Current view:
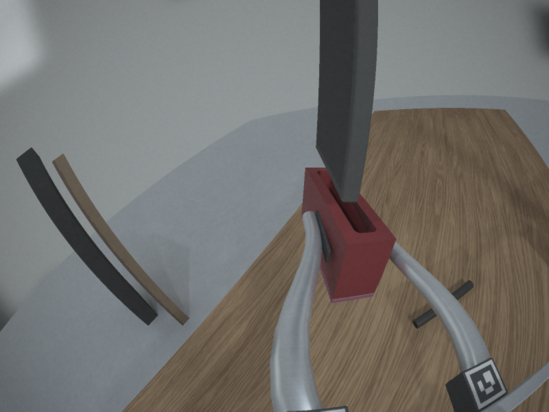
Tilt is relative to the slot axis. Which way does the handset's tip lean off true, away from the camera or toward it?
Away
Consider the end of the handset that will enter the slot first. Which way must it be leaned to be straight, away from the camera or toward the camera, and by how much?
Toward the camera, 3°
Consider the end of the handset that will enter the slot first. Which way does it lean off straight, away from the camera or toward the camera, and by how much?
Away from the camera, 3°
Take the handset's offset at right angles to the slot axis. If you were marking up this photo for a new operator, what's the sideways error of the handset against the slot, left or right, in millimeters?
Left, 7.0 mm
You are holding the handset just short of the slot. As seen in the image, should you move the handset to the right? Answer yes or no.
Yes
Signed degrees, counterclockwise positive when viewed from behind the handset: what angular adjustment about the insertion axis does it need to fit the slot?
+5
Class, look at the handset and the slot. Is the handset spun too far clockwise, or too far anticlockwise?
clockwise
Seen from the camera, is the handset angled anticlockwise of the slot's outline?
No
